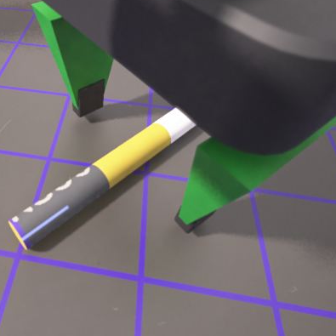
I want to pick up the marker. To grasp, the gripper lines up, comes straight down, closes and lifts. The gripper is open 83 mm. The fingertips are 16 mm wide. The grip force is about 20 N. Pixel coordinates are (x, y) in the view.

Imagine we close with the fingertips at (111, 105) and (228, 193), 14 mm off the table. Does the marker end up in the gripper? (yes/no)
no
